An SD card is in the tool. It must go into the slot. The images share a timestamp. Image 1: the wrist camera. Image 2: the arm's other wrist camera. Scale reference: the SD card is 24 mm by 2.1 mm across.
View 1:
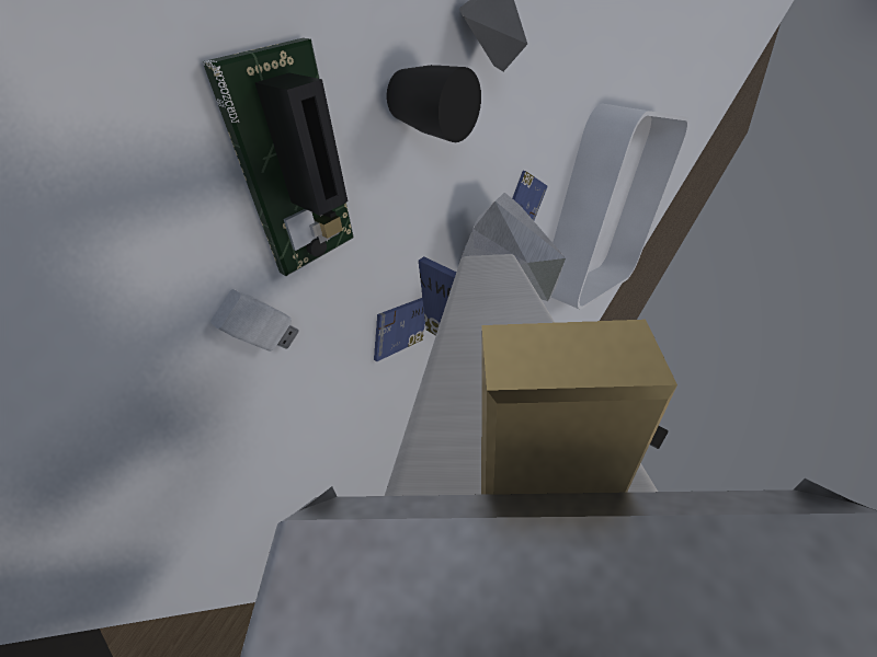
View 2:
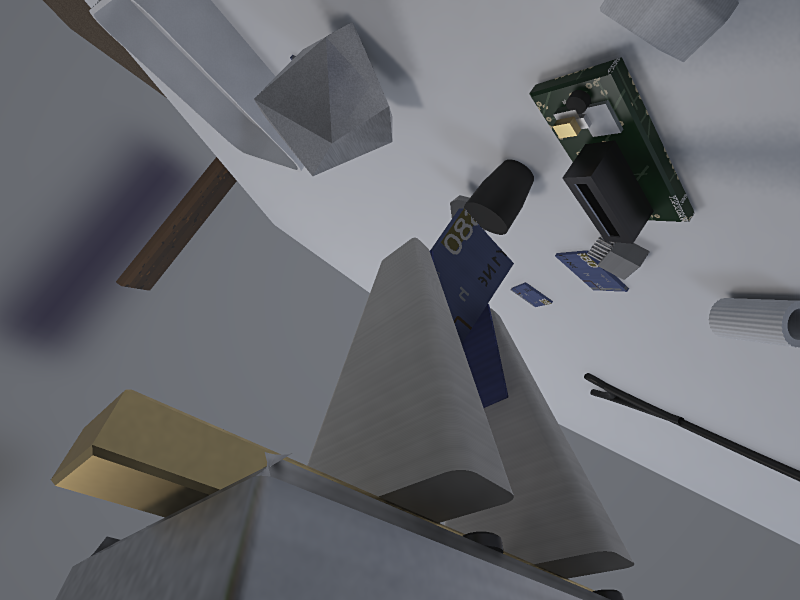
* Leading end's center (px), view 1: (424, 295)
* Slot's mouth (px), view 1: (321, 152)
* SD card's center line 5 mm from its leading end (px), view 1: (438, 302)
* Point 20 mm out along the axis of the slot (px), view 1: (372, 169)
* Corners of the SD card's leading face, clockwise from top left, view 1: (417, 259), (423, 256), (430, 325), (425, 329)
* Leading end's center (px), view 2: (488, 236)
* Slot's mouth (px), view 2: (598, 211)
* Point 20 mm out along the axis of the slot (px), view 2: (565, 261)
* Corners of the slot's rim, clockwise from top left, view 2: (575, 184), (586, 184), (619, 237), (609, 236)
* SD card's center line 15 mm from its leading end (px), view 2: (458, 281)
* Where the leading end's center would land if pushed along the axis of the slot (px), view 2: (555, 140)
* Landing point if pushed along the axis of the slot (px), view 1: (342, 254)

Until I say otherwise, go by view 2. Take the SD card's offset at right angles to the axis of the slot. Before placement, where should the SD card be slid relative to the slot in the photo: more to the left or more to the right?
It should be slid more to the right.

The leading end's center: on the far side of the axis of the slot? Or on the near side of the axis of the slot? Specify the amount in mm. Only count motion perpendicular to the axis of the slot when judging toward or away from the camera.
21.3 mm to the near side

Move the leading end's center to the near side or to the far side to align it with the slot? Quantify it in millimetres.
21.3 mm to the far side

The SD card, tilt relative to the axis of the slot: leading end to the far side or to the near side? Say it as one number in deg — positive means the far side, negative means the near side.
1

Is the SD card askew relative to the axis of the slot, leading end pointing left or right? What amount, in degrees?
1° left

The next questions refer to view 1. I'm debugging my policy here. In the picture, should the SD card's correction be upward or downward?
Upward
